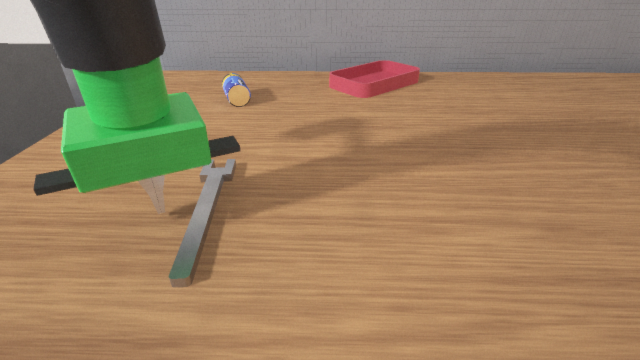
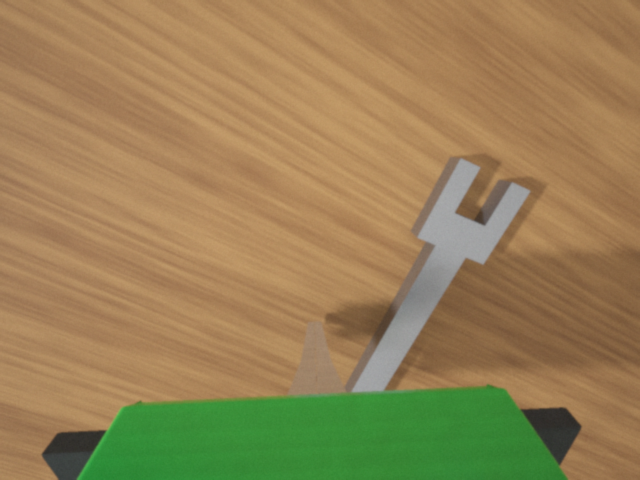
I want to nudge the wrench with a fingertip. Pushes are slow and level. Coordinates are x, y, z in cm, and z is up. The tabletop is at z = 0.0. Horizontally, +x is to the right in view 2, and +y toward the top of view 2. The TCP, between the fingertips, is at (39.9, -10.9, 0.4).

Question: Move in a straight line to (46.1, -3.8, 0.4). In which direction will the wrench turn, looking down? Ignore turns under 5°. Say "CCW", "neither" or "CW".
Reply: CW

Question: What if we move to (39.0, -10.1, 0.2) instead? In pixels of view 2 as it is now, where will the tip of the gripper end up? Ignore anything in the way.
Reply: (293, 307)

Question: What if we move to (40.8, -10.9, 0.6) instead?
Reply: (336, 328)

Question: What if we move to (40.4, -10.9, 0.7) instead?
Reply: (327, 329)

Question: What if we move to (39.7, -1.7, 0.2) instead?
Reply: (306, 77)
